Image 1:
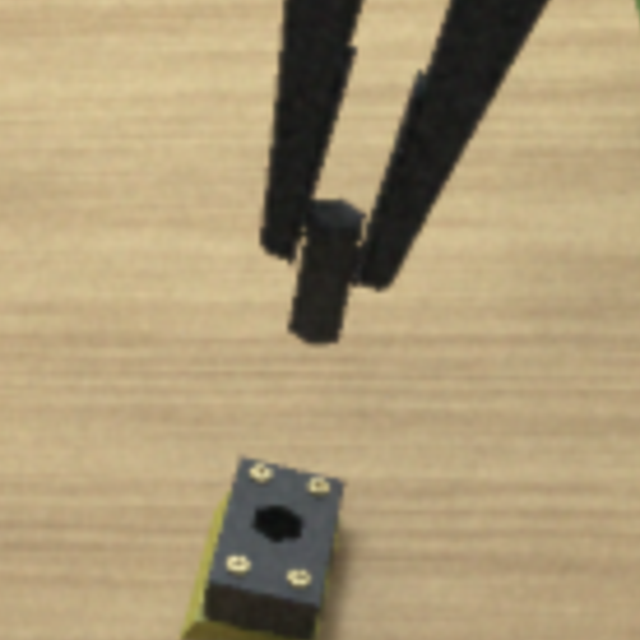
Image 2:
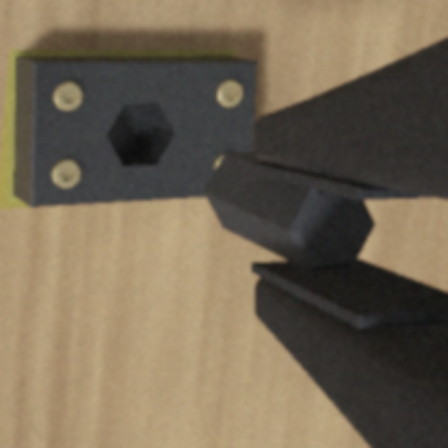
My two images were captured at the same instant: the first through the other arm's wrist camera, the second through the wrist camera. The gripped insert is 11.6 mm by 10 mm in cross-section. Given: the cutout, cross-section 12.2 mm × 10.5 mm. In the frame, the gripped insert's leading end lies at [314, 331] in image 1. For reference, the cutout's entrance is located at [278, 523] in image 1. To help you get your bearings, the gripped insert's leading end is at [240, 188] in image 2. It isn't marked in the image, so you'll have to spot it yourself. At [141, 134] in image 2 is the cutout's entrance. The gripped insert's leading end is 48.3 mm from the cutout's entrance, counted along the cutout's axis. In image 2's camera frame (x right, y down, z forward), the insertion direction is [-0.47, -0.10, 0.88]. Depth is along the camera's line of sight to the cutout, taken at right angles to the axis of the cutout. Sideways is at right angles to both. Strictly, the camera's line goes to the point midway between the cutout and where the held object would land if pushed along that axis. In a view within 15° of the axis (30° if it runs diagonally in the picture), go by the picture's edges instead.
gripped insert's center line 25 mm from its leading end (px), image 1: [336, 220]
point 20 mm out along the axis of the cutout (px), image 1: [291, 453]
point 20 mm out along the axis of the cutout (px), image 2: [186, 152]
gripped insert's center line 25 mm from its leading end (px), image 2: [329, 226]
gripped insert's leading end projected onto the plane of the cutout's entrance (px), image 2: [120, 136]
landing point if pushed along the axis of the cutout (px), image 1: [279, 511]
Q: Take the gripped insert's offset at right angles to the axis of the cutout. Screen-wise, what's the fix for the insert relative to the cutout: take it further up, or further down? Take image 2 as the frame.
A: Take it further up on the screen.
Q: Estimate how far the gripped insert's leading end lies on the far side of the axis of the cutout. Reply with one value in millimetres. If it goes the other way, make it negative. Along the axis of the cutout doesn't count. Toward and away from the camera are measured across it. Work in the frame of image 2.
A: -3.3
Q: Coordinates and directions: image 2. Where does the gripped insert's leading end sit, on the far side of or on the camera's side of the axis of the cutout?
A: camera's side
